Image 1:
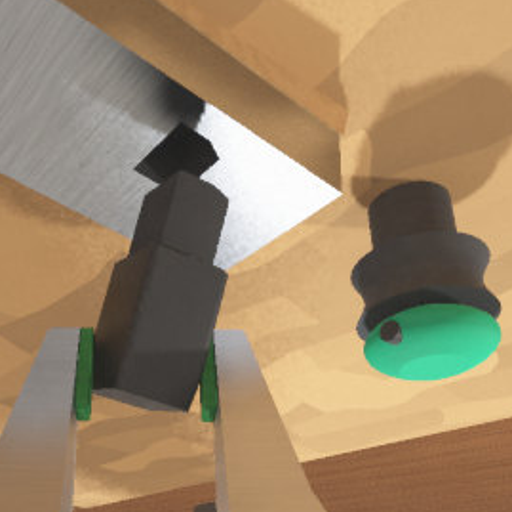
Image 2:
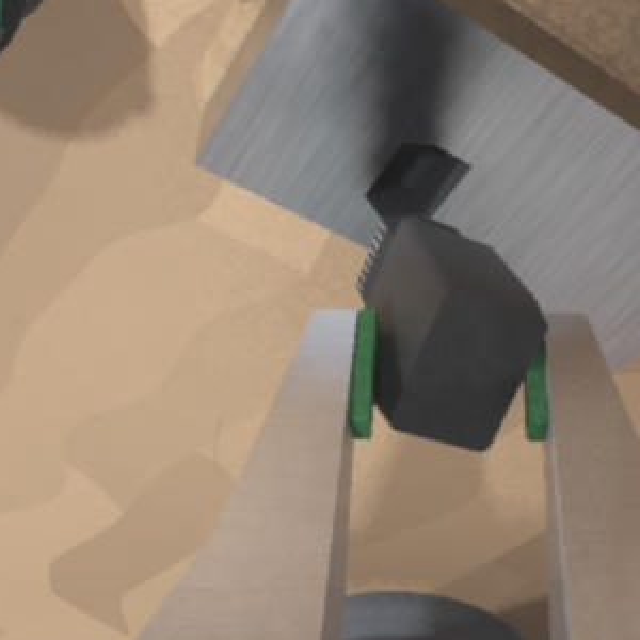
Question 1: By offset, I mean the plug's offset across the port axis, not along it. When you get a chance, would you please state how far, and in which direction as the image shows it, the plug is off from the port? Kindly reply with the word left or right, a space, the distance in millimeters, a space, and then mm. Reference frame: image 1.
right 2.5 mm
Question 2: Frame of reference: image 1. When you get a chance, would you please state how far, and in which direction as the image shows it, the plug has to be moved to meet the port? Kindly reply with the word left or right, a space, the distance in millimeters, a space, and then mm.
left 2.5 mm
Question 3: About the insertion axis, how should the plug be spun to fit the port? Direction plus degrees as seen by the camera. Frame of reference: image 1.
CW 8°
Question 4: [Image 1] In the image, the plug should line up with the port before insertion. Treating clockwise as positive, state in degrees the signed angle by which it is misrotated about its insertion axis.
-8°
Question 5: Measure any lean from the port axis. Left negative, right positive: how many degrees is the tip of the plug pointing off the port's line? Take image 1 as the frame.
10°
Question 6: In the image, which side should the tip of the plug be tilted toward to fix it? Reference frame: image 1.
Left
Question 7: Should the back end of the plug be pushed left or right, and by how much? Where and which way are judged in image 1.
Right, 10°
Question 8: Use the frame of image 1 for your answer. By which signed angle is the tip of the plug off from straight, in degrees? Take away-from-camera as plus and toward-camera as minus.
-18°
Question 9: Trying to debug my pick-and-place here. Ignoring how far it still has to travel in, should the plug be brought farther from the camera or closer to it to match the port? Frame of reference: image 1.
Farther
